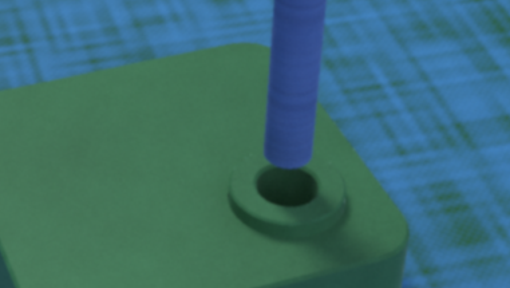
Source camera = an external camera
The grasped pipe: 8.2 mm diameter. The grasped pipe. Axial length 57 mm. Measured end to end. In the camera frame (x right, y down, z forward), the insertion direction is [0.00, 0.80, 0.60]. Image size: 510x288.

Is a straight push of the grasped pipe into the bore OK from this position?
Yes. It's lined up and straight, so slide it straight in.
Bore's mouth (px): (287, 184)
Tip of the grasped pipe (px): (287, 152)
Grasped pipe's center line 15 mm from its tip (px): (293, 81)
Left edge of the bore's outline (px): (256, 181)
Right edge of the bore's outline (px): (318, 187)
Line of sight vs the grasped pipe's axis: 51 degrees
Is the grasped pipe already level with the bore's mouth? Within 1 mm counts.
No
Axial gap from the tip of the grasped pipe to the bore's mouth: 7.4 mm
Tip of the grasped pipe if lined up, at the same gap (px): (290, 150)
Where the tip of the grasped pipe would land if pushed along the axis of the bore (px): (284, 186)
